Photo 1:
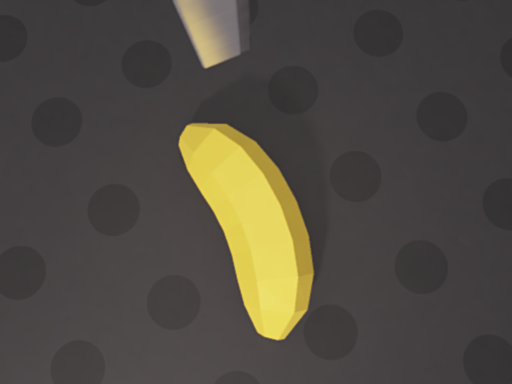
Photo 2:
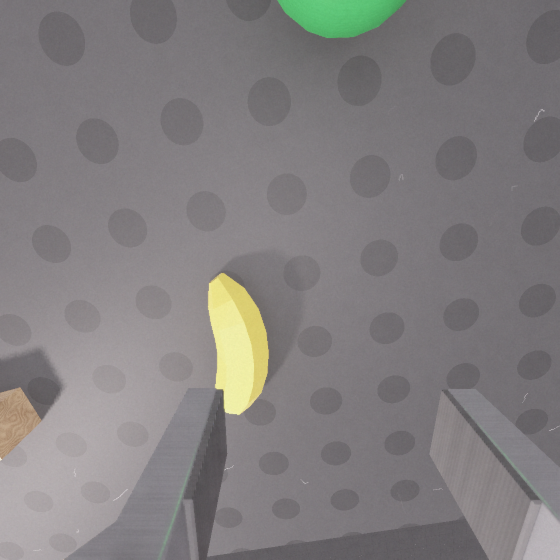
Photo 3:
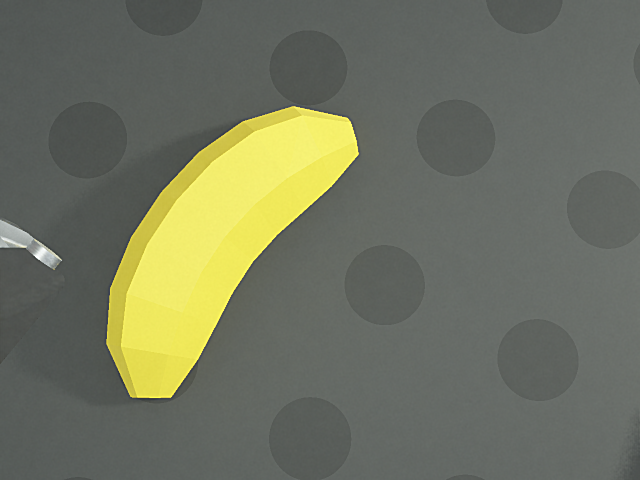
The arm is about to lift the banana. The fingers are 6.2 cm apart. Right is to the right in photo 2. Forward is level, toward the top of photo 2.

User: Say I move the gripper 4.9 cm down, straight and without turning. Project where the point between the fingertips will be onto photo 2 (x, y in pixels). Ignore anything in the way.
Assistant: (312, 341)

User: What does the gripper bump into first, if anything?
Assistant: Nothing
